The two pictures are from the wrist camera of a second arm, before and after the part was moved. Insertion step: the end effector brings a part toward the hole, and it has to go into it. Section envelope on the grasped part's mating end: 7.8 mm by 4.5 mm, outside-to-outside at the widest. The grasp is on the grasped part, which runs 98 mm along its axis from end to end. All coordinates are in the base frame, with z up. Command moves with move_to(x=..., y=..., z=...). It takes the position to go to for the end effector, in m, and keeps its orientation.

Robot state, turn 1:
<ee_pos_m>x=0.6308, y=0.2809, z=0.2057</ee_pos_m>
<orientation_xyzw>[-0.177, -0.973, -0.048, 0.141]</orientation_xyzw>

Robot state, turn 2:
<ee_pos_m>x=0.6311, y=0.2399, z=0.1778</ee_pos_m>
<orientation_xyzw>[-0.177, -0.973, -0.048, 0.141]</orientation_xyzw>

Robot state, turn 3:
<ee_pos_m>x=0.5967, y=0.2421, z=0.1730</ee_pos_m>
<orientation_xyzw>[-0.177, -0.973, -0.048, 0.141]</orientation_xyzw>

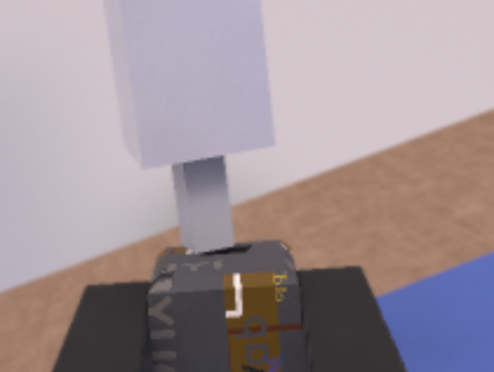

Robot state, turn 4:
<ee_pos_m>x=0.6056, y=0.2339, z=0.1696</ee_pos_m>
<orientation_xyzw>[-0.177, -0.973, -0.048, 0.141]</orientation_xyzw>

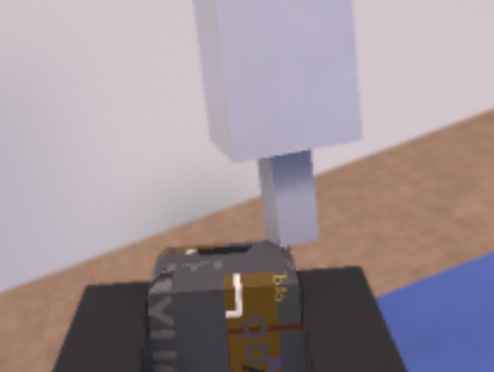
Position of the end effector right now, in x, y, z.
x=0.6056, y=0.2339, z=0.1696
